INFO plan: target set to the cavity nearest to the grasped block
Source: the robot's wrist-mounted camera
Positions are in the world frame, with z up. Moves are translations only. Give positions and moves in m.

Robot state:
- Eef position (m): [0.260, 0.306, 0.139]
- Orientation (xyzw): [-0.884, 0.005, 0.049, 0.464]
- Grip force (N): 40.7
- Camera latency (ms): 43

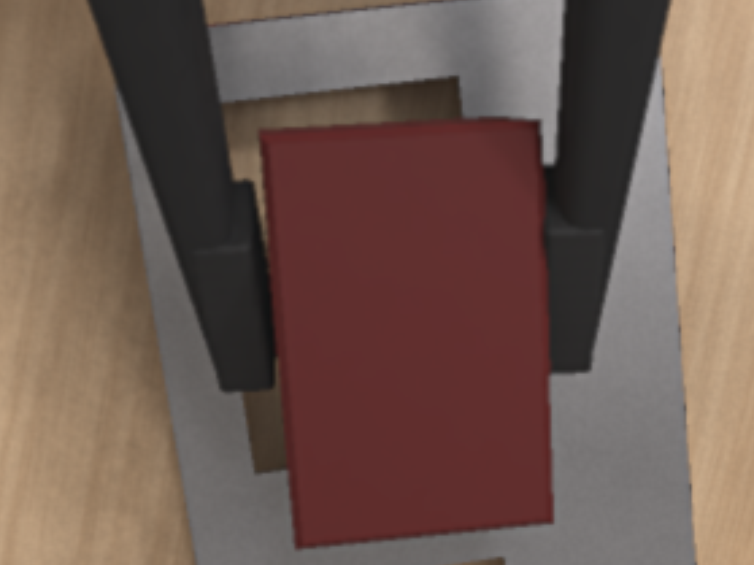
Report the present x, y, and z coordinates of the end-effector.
[0.260, 0.306, 0.139]
